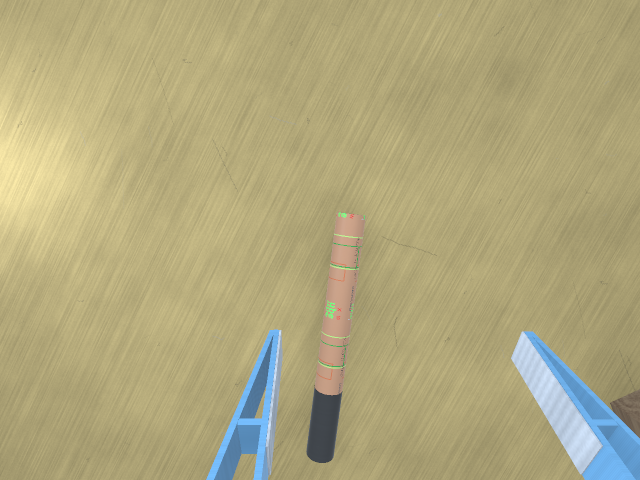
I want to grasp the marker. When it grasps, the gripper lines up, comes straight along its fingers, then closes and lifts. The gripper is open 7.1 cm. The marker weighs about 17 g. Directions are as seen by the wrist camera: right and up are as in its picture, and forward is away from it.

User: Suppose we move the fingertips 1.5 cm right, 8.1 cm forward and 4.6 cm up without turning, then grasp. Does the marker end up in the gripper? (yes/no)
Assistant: no

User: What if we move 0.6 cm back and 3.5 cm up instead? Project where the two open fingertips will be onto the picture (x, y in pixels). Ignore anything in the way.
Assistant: (279, 225) and (527, 228)

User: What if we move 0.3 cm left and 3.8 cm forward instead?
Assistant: (284, 316) and (457, 317)
